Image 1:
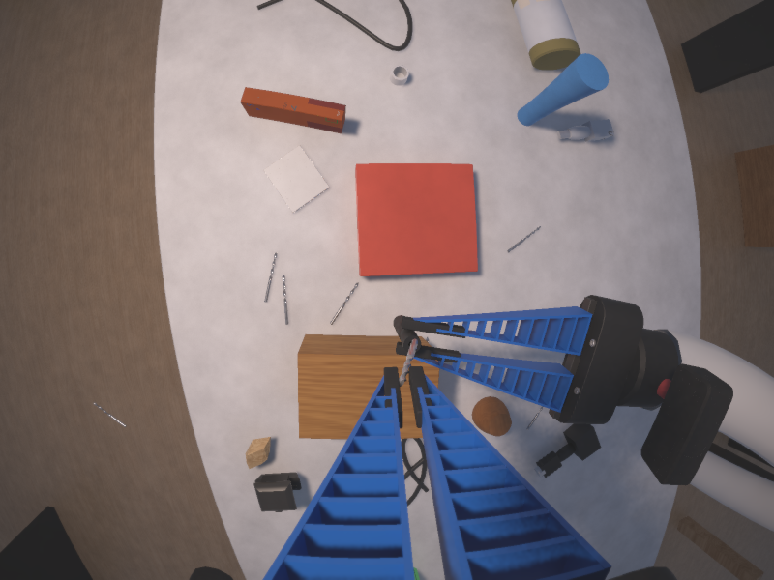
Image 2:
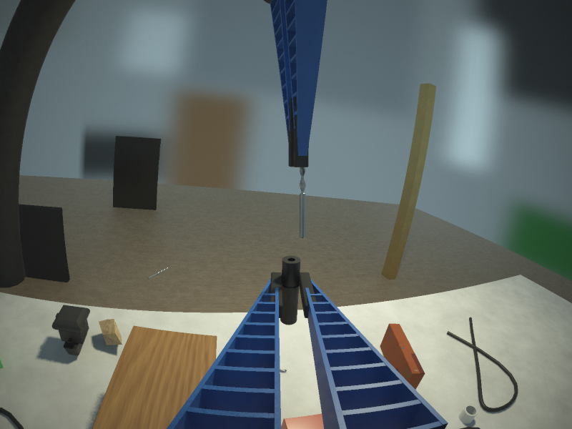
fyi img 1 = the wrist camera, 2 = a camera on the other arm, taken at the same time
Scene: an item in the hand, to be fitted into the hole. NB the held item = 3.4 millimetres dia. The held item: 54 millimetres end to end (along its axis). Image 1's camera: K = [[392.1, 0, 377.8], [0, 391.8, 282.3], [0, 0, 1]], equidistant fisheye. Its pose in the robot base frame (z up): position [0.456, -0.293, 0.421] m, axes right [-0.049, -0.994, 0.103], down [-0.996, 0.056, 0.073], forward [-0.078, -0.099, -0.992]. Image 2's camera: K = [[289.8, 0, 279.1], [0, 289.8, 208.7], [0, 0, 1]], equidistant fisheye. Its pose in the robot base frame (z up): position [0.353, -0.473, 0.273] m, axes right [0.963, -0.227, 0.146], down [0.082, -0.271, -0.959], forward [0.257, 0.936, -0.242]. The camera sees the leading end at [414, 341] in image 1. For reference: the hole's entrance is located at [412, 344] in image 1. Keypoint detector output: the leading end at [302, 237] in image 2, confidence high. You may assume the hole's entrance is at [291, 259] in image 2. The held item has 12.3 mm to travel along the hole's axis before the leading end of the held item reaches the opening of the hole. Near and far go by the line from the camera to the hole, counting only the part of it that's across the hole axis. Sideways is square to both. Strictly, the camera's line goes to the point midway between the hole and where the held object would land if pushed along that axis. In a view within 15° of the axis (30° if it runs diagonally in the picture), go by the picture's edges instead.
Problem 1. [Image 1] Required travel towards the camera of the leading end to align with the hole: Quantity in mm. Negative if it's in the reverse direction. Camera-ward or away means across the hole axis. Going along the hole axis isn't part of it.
-6
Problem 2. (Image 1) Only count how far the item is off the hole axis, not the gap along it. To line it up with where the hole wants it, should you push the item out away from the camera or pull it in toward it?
Push out
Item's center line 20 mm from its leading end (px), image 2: [302, 201]
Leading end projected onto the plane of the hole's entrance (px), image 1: [410, 334]
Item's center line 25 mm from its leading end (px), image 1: [409, 358]
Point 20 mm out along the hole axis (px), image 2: [292, 225]
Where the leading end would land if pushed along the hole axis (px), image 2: [301, 258]
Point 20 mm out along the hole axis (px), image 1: [419, 357]
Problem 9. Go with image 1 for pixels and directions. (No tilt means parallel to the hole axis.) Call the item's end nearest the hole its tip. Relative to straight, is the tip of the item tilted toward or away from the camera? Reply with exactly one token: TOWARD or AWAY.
AWAY
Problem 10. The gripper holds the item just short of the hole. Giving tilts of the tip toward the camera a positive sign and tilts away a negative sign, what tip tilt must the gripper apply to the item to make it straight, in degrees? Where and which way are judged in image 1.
+10°
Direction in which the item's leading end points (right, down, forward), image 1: [0.18, -0.16, 0.97]
